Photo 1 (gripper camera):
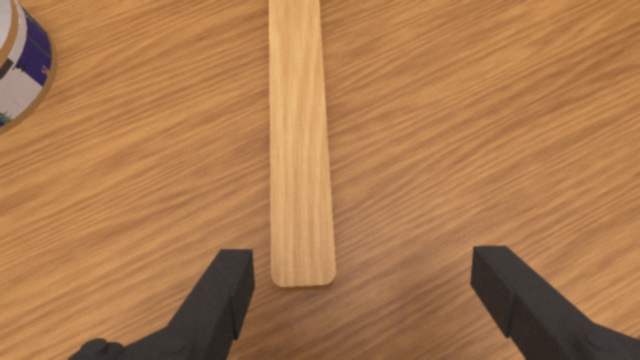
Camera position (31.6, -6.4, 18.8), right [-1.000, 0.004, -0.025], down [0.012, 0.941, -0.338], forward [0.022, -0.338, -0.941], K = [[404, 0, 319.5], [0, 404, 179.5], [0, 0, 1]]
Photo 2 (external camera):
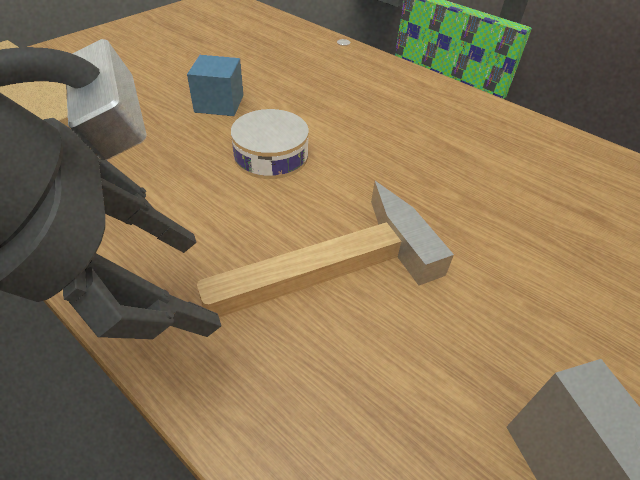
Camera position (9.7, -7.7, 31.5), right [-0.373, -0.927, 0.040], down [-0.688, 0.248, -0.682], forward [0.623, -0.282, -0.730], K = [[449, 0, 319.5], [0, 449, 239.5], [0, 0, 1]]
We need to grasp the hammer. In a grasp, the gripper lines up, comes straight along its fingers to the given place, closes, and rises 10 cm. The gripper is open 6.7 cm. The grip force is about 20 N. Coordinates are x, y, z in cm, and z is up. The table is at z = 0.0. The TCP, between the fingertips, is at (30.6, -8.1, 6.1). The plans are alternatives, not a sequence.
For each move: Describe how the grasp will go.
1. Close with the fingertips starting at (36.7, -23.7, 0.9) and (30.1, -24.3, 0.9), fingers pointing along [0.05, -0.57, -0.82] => It's held firmly, and lifts cleanly.
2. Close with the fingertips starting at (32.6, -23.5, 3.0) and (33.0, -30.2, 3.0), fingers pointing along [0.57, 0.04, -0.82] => It's held firmly, and lifts cleanly.
